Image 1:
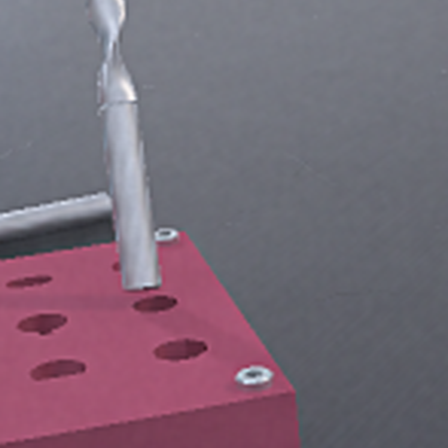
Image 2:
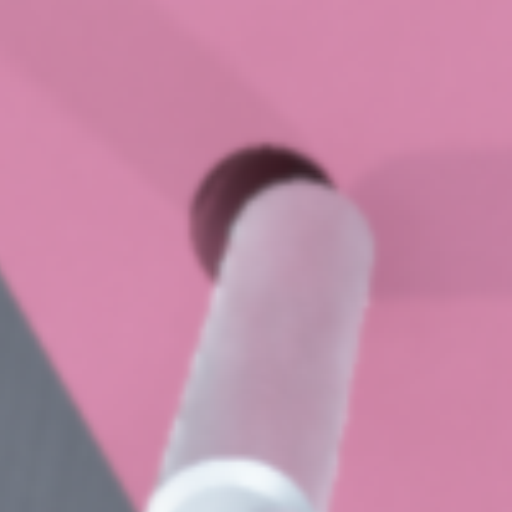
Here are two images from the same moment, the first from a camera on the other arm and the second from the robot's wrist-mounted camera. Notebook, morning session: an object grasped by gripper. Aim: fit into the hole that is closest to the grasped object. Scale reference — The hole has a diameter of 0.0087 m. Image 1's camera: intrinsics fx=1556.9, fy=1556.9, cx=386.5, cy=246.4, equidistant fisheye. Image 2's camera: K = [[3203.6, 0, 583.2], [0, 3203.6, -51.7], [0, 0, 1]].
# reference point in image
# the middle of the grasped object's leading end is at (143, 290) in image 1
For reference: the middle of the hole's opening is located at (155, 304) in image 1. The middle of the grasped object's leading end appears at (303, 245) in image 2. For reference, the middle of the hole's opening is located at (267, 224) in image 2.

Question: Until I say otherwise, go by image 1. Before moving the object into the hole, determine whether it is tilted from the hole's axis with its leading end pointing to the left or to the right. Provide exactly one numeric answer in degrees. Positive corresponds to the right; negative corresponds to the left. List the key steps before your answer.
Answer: Leading end at (143, 290)
50 mm back along its center line: (109, 35)
If it were straight, that would be at (114, 35)
The difference has a component of 5.9 px to the left
At about 5.28 px/mm, that's 5.9 / 5.28 = 1.1 mm
Its tail end leans asin(1.1 / 50) = 1° that way, so its leading end points to the right
So: 1
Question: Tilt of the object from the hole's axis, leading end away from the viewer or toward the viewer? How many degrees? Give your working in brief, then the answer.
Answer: If it were straight, the object would be seen about 70° from end-on
It's seen about 89° from end-on
Its tail end leans 89 - 70 = 19° away from the viewer, so its leading end points toward the viewer
So: 19 degrees toward
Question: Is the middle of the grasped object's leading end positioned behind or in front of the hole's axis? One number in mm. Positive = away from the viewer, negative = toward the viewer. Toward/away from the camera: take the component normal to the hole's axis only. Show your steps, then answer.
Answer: Image 1: leading end at (143, 290), hole at (155, 304)
Image 2: leading end at (303, 245), hole at (267, 224)
Let g be the gap along the axis, d the offset away from image 1's camera, and s the offset to the right in image 1
s ≈ -2.0 mm
In image 1 it looks 2.8 mm out along the axis: 0.94 g + 0.35 d = 2.8
In image 2 it looks 1.5 mm across the axis (down is positive): 0.99 d + 0.16 s = 1.5
Solving: g = 2.3 mm, d = 1.8 mm
So: 1.8
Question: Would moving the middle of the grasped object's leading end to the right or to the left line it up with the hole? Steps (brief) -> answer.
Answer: Leading end at (143, 290), hole at (155, 304)
Gap along the axis ≈ 2.3 mm
Pushed straight in, it lands at (144, 301)
Its miss has a component of 10.4 px to the left
Scale that way ≈ 5.17 px/mm
Offset = 10.4 / 5.17 = 2.0 mm
So: Right
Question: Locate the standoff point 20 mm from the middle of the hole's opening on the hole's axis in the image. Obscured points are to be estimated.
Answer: (143, 204)
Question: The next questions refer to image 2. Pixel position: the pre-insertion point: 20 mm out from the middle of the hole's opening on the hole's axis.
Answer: (161, 250)
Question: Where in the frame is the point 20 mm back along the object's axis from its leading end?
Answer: (267, 394)
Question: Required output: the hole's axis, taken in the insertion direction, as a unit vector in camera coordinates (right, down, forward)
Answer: [0.15, 0.02, 0.99]
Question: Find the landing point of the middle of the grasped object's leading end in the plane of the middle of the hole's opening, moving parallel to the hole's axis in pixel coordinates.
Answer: (313, 242)
